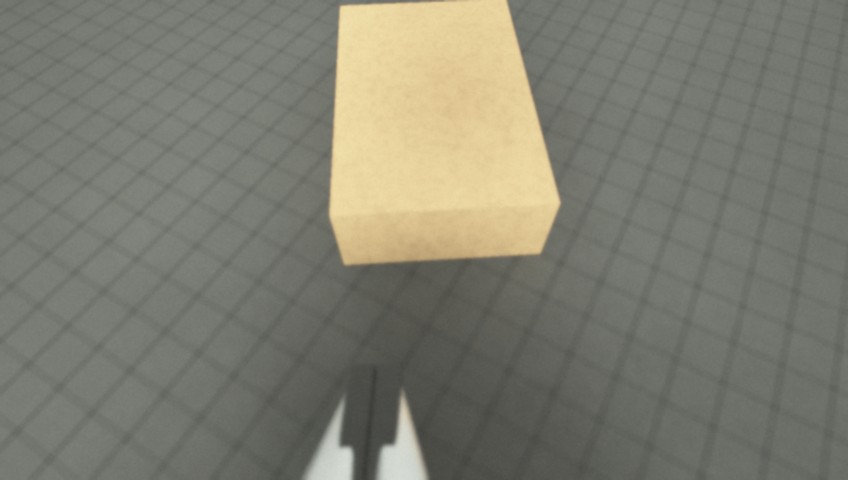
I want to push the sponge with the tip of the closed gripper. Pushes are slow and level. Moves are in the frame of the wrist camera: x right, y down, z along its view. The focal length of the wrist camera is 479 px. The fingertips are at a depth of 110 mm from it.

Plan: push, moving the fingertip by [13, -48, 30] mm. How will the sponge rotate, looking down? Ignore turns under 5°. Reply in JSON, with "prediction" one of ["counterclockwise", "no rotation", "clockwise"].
{"prediction": "no rotation"}

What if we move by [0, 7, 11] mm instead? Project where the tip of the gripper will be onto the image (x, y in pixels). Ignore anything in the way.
[382, 405]

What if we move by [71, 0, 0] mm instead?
[688, 391]

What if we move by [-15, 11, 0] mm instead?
[314, 437]
